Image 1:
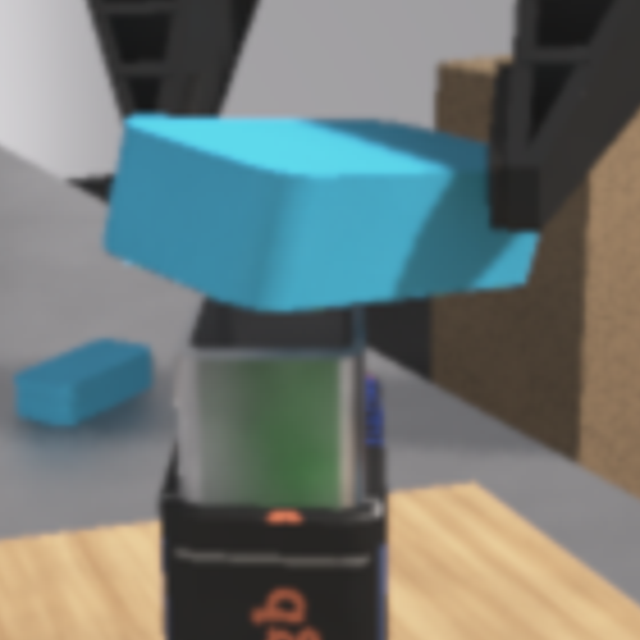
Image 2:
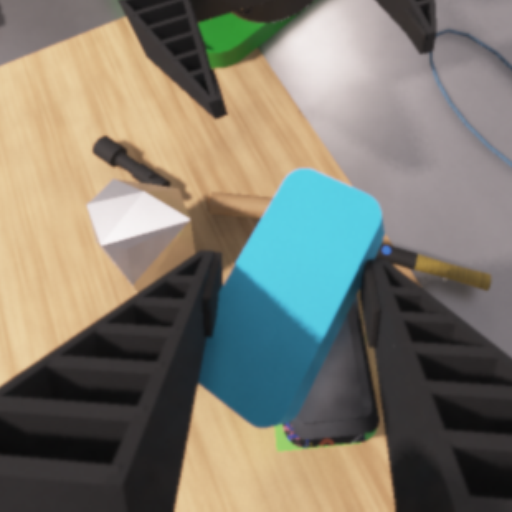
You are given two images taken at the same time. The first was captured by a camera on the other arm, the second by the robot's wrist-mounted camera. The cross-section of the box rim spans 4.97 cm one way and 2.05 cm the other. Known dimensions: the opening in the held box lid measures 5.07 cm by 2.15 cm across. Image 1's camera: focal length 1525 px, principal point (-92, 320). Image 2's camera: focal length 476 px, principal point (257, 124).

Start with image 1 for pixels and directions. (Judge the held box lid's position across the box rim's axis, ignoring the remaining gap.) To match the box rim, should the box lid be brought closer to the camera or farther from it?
Farther
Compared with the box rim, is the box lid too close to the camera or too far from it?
Too close
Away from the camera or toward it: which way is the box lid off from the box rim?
toward
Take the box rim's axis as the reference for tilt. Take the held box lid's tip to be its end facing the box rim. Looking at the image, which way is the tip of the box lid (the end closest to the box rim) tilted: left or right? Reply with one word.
left
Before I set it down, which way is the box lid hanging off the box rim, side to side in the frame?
Right
